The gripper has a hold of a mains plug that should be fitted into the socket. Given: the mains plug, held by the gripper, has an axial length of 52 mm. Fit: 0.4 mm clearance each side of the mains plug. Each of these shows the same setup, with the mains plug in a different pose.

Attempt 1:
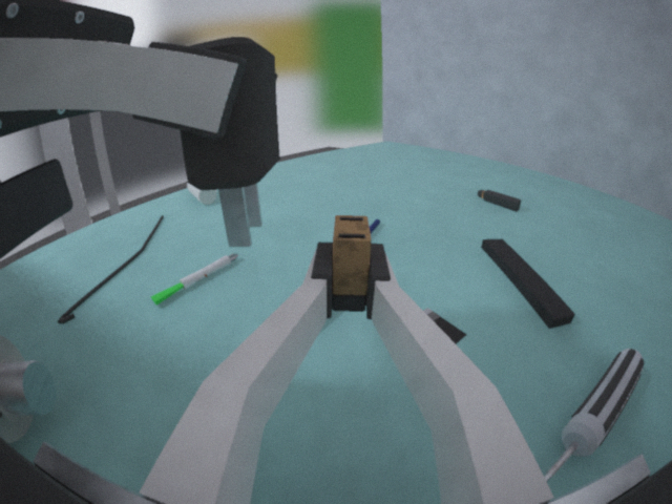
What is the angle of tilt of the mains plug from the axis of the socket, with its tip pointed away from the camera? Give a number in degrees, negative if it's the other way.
0
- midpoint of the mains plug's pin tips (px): [246, 236]
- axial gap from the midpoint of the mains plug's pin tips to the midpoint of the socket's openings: 1.0 mm

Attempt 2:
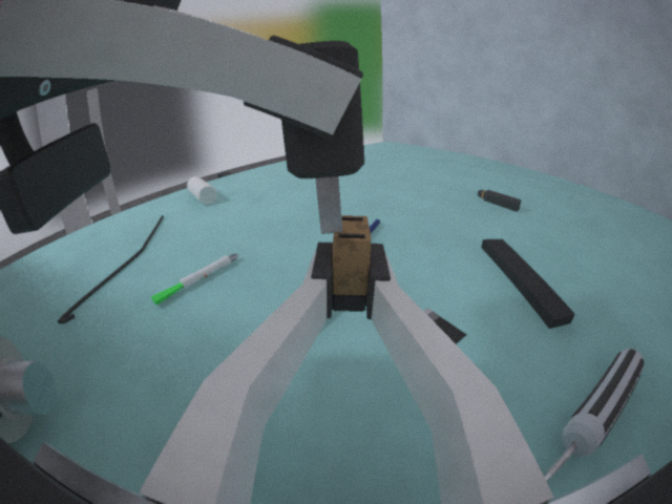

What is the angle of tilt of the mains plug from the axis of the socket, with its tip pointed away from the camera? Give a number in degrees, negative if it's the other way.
-1
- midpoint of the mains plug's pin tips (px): [331, 224]
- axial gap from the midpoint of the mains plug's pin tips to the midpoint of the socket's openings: 0.5 mm

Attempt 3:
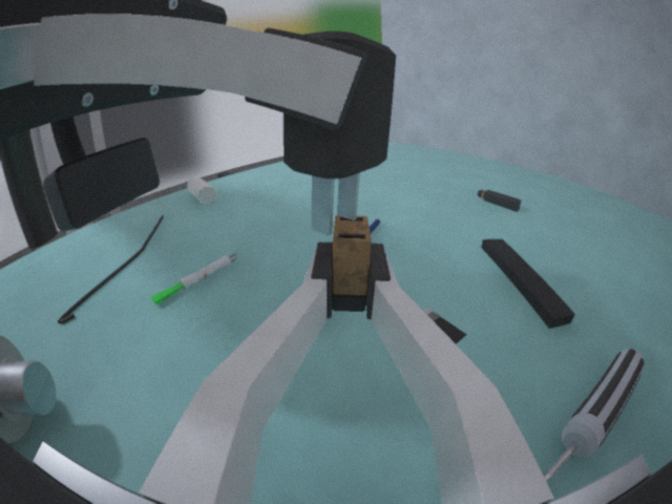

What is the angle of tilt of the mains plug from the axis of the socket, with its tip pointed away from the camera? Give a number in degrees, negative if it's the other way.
2
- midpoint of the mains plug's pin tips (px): [334, 224]
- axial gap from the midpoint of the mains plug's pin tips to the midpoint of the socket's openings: 2.0 mm

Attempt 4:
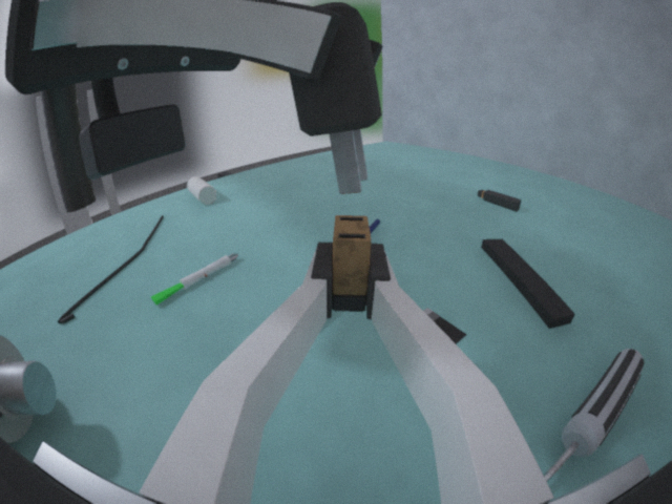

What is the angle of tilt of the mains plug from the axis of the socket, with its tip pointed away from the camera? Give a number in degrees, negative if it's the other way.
-1
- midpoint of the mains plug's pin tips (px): [354, 186]
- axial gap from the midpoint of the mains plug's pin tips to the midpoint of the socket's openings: 12.0 mm

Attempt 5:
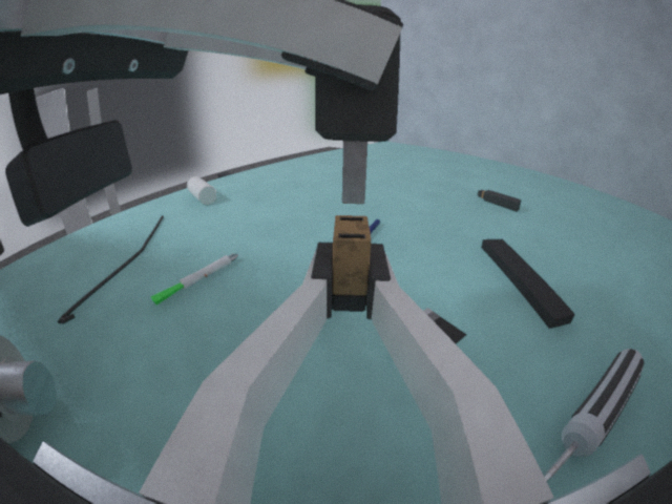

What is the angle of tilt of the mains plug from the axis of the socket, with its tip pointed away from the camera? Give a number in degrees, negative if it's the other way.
0
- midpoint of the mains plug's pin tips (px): [352, 196]
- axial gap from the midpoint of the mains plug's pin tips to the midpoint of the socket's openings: 10.0 mm

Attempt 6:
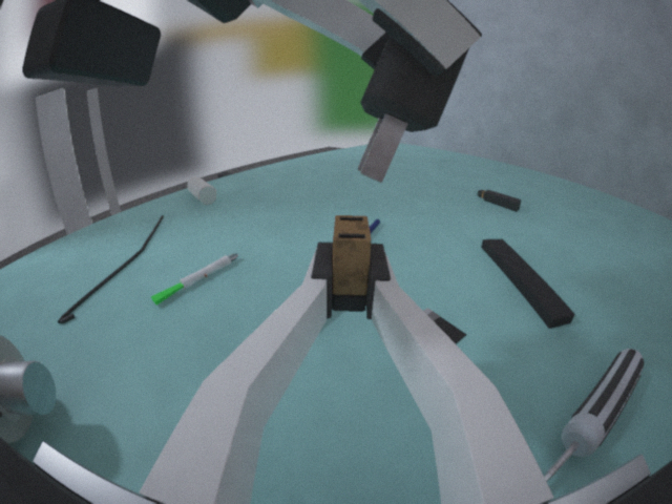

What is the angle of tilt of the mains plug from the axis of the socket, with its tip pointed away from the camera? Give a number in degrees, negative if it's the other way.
-10
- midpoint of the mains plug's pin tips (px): [368, 175]
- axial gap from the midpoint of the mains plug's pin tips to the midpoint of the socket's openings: 16.4 mm

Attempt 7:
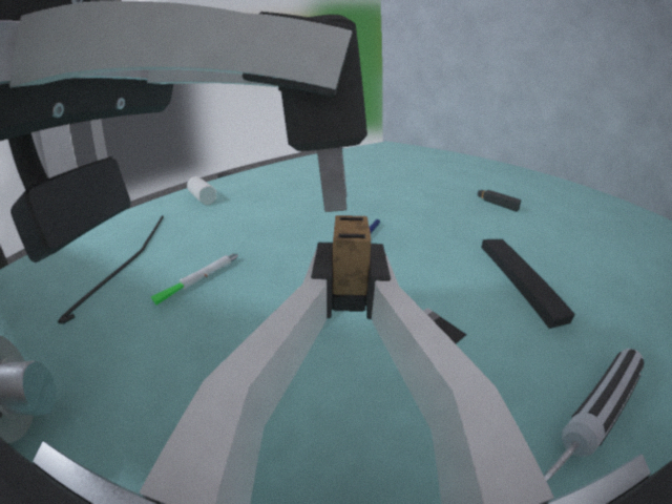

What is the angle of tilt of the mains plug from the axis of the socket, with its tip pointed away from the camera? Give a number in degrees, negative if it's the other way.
-3
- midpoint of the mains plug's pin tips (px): [336, 204]
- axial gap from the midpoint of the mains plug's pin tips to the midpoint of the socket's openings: 7.4 mm

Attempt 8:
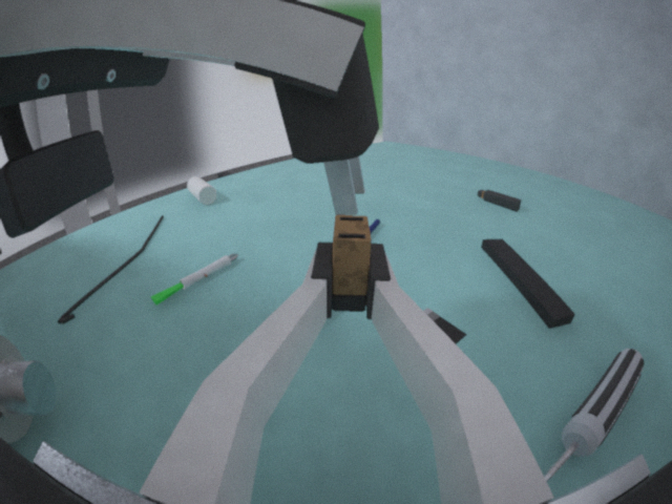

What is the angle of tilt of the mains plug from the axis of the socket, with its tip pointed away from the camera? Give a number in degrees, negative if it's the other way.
8
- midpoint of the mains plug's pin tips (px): [351, 203]
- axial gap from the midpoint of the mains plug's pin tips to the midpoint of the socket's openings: 7.7 mm
